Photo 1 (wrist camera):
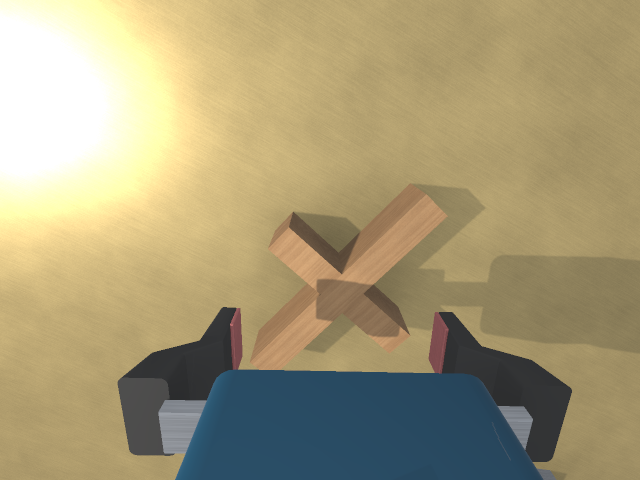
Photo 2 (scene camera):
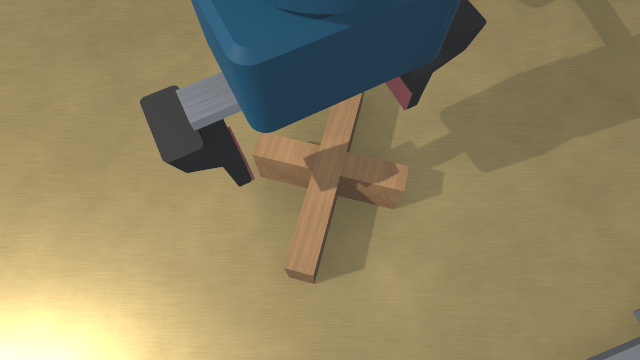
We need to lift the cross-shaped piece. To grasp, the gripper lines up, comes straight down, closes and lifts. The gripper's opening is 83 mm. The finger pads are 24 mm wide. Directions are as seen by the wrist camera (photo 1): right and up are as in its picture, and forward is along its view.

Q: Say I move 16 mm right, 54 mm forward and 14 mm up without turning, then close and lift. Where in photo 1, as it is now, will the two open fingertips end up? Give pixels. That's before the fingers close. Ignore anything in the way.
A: [289, 284] and [431, 287]

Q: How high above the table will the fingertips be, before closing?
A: 21 mm

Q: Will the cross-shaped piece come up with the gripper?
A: Yes

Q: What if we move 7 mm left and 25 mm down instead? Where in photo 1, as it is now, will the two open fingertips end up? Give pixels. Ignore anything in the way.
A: [226, 389] and [416, 393]

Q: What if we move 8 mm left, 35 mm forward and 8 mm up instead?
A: [240, 300] and [395, 303]
